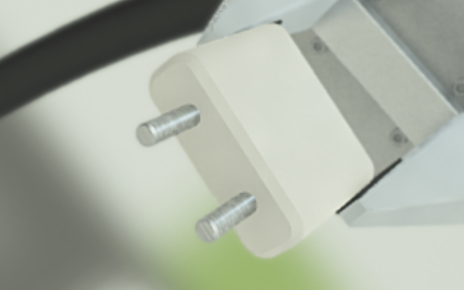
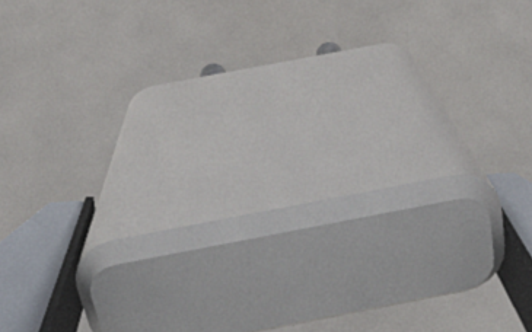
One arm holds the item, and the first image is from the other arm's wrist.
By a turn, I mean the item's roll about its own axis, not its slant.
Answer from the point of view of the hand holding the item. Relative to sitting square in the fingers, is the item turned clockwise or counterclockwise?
counterclockwise
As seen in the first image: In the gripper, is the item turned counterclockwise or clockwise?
clockwise
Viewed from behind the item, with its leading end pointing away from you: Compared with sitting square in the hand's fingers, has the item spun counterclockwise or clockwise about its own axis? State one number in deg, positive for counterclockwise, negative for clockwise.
+8.1
